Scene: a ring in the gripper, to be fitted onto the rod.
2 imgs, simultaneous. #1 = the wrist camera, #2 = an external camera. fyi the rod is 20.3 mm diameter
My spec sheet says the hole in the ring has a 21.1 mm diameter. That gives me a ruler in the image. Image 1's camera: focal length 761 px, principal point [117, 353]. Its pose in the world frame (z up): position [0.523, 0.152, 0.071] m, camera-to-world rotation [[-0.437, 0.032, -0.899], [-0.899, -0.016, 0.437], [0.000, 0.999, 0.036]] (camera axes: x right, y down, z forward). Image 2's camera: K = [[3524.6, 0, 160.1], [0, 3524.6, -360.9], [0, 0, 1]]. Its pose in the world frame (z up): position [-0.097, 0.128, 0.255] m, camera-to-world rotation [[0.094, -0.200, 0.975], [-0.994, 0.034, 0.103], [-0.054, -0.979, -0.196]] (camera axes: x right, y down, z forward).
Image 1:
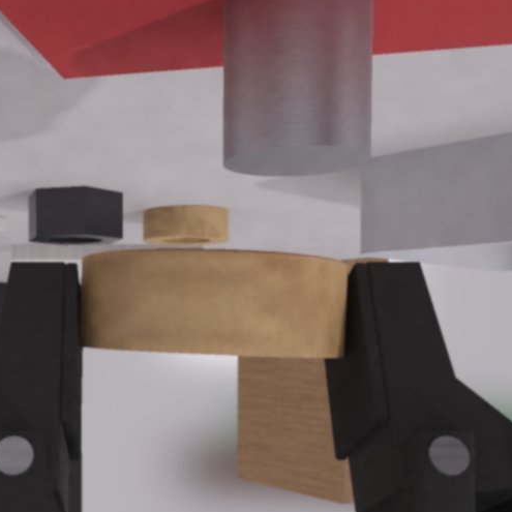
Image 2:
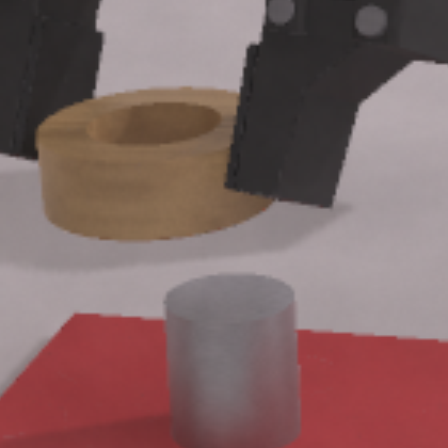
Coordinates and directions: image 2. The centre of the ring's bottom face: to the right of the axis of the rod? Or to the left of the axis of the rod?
Left

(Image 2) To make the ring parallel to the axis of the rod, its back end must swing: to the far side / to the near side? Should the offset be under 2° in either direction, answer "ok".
ok

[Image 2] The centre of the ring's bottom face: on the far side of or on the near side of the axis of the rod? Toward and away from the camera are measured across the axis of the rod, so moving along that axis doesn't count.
Far side

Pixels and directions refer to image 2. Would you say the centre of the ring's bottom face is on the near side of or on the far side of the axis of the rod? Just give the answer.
Far side
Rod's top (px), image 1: [295, 162]
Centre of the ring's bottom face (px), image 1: [212, 262]
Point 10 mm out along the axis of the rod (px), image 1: [294, 233]
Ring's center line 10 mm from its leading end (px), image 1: [209, 333]
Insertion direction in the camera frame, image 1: [0.00, -1.00, -0.04]
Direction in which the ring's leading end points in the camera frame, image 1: [0.04, -1.00, -0.03]
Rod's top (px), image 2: [229, 297]
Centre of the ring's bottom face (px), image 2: [161, 200]
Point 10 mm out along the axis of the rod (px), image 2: [226, 236]
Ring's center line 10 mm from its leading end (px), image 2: [155, 139]
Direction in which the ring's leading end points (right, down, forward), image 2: [0.08, 0.98, 0.17]
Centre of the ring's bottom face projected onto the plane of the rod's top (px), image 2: [165, 285]
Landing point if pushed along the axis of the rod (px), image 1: [212, 161]

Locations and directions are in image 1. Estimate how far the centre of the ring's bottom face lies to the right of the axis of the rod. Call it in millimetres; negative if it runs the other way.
-11.4

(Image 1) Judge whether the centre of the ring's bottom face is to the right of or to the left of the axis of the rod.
Left
